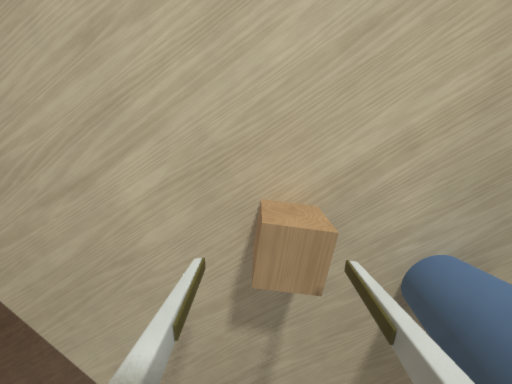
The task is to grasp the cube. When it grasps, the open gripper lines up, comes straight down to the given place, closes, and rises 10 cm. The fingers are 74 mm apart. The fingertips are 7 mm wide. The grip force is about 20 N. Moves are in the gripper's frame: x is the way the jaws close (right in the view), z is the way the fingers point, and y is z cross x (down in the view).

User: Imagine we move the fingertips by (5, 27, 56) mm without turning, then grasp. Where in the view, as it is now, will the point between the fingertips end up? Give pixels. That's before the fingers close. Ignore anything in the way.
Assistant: (274, 251)

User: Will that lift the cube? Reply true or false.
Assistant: true

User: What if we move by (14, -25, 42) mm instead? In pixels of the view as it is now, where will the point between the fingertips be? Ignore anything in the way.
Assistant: (292, 196)

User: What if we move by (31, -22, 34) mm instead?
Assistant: (319, 204)

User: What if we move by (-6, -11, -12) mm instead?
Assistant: (264, 259)

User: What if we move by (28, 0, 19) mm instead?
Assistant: (317, 246)

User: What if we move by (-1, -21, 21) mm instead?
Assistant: (271, 212)

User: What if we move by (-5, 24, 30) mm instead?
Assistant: (263, 267)

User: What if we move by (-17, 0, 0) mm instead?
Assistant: (242, 263)

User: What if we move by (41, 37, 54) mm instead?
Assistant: (317, 264)
